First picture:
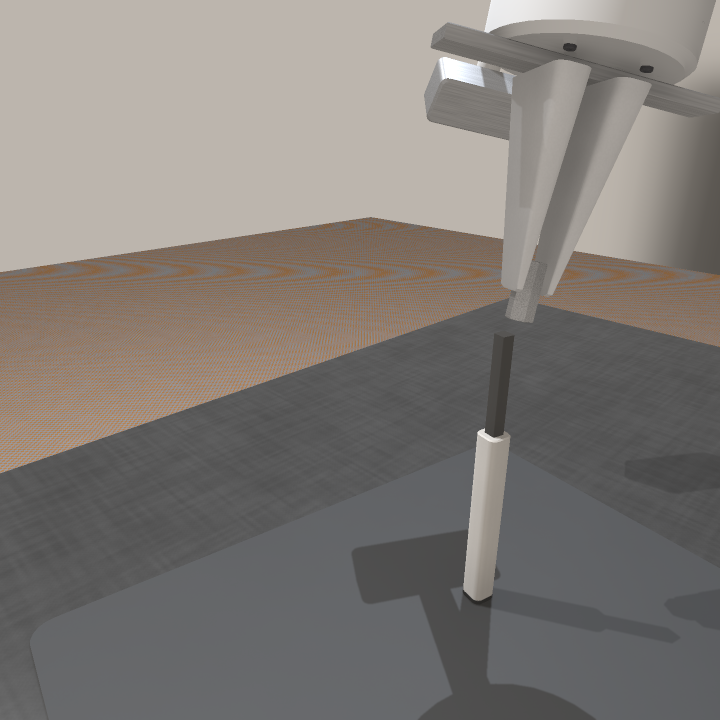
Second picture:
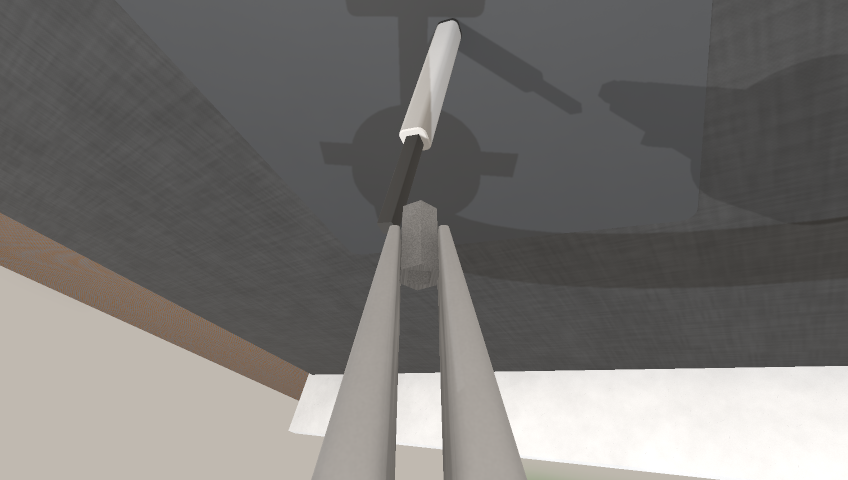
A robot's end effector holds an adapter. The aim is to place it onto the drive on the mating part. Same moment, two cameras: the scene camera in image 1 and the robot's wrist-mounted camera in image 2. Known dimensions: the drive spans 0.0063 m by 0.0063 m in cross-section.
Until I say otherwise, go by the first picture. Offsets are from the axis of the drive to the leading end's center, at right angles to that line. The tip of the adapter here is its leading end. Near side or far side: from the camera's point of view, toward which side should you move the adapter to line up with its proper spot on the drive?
Near side
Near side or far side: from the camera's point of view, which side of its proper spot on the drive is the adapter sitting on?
Far side
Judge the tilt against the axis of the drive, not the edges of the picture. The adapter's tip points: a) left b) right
a
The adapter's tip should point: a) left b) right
b
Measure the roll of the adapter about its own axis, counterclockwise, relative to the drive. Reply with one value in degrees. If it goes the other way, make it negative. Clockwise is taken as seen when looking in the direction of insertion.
-25
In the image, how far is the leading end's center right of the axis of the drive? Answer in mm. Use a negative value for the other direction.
+5.5
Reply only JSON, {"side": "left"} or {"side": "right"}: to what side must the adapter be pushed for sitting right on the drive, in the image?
{"side": "left"}
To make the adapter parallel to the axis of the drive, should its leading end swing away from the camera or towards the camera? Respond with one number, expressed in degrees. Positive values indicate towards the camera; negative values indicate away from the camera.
-11
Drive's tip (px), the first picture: [504, 334]
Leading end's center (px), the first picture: [518, 319]
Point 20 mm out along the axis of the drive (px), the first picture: [509, 289]
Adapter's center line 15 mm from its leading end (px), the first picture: [526, 287]
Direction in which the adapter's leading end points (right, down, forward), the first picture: [-0.18, 0.96, 0.23]
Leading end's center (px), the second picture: [419, 213]
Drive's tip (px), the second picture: [387, 228]
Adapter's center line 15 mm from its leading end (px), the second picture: [419, 247]
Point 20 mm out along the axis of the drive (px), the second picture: [373, 274]
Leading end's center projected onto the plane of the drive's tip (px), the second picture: [420, 210]
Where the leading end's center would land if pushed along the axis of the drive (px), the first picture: [518, 323]
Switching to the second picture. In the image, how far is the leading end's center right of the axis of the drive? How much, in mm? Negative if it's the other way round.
+9.2
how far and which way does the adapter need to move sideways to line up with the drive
9.2 mm left
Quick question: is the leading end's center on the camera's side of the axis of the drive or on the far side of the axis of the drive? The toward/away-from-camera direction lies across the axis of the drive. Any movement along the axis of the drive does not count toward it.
Camera's side
